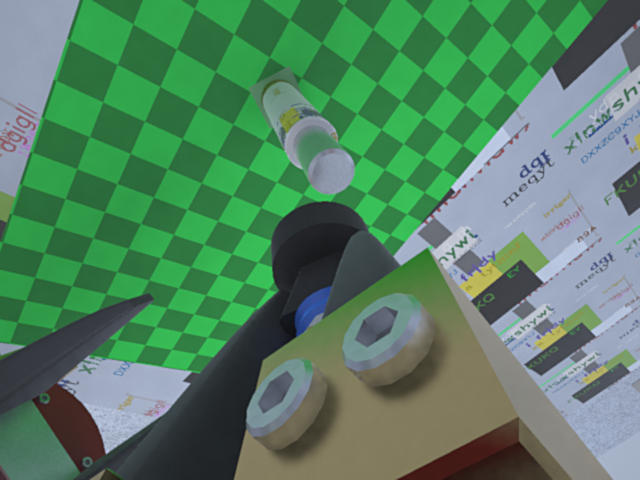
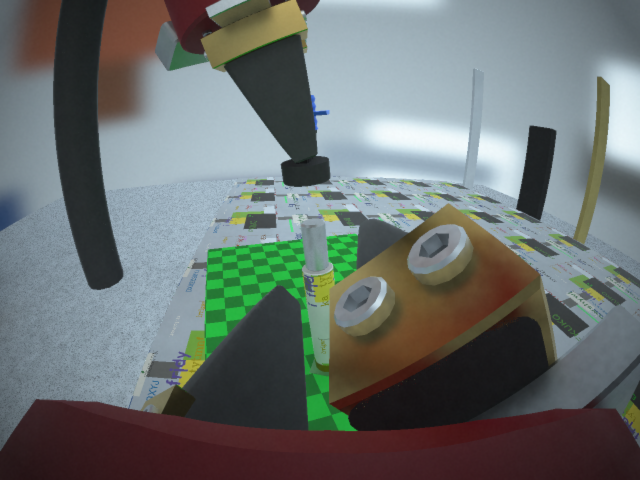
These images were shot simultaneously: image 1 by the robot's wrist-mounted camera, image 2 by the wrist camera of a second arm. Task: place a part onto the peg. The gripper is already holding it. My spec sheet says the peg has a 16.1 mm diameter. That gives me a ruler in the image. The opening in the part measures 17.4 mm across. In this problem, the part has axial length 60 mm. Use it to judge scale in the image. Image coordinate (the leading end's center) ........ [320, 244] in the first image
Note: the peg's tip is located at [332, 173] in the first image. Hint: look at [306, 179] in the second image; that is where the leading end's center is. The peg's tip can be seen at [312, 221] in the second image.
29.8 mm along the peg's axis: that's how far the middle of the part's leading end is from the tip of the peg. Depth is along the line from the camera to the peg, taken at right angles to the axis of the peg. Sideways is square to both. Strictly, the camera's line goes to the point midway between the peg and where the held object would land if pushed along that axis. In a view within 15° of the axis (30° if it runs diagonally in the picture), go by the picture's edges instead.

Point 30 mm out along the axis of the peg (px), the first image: [360, 212]
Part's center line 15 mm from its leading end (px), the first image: [328, 279]
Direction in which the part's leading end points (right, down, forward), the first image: [-0.13, -0.56, 0.82]
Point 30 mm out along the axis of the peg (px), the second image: [307, 175]
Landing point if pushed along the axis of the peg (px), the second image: [312, 228]
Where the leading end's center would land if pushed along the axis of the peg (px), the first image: [300, 200]
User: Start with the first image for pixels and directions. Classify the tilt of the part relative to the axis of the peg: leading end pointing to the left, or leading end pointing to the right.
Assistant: Right
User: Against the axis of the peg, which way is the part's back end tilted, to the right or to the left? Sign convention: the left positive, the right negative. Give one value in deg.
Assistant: 6.4
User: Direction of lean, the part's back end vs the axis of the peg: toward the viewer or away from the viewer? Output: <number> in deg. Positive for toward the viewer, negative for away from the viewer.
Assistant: -1.1
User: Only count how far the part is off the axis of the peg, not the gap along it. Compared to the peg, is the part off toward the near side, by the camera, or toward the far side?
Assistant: Toward the far side, 2.7 mm.
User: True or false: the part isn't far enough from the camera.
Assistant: False
